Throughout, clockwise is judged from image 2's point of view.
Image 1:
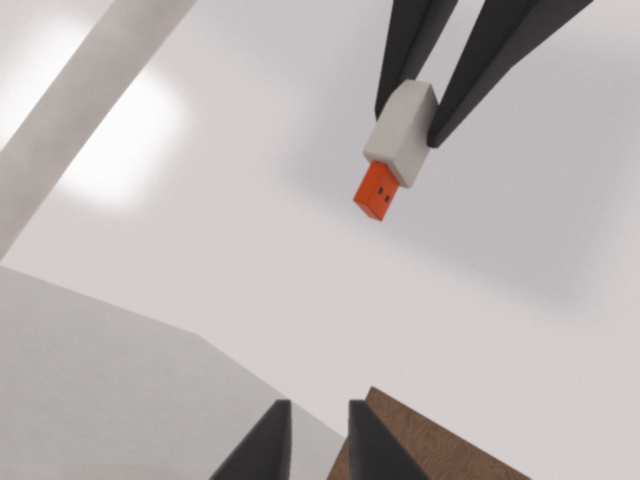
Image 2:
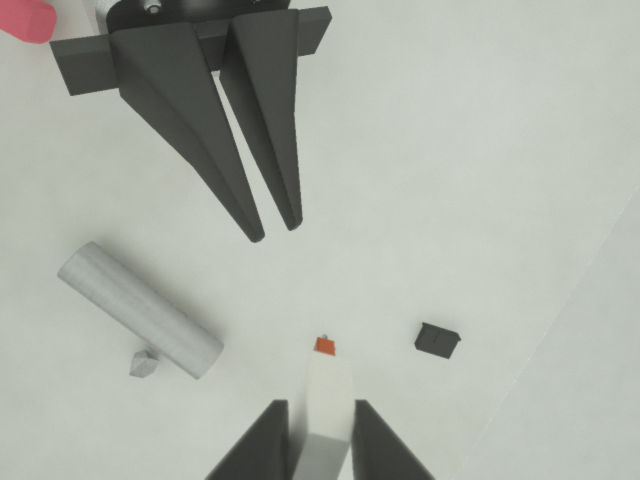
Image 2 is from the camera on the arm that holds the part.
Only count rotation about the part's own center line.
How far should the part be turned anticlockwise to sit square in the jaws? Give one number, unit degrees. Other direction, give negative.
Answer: 17
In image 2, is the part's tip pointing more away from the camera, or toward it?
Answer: Away
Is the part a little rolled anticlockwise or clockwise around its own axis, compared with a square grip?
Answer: Clockwise
